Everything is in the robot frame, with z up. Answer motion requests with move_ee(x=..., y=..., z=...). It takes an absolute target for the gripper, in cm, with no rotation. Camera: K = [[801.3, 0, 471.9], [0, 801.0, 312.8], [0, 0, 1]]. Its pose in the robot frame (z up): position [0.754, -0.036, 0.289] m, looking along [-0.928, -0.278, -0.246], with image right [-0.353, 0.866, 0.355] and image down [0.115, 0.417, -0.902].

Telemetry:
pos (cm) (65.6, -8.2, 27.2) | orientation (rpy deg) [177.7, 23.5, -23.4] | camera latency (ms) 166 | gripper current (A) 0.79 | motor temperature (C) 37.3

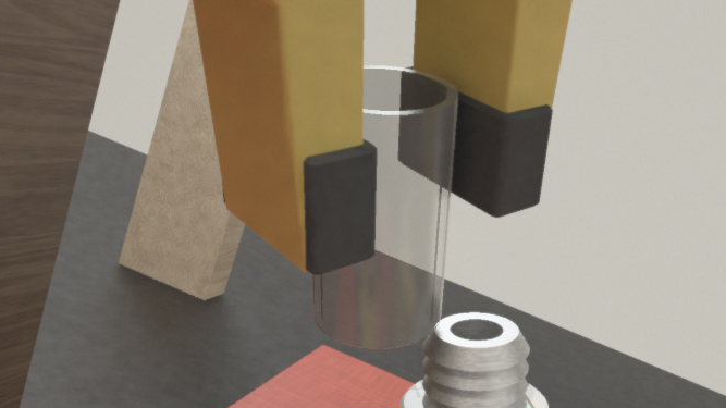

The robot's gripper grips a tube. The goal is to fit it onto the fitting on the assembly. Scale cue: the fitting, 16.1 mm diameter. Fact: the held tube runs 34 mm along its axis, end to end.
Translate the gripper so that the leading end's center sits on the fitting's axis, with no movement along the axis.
move_ee(x=65.2, y=-6.9, z=27.7)
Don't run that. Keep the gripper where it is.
move_ee(x=65.6, y=-8.2, z=27.2)
